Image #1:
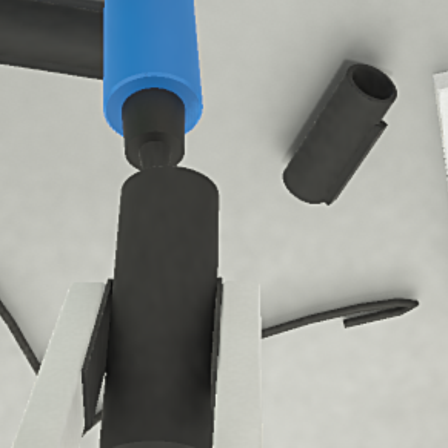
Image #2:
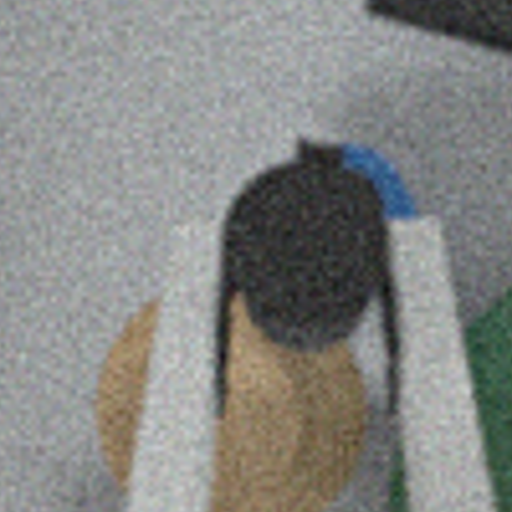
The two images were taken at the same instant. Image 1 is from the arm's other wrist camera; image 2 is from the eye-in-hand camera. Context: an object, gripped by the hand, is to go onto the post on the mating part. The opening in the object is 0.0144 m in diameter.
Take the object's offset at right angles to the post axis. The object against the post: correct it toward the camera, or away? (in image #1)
away

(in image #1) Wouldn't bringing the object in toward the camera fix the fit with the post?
No

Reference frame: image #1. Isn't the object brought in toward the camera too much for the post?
Yes

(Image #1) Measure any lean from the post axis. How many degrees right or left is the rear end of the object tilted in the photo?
5° left.

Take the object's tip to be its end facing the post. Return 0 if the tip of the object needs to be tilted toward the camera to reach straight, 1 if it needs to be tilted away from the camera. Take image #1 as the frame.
1

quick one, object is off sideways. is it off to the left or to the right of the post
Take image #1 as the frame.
to the right

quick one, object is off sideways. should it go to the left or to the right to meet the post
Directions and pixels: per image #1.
to the left
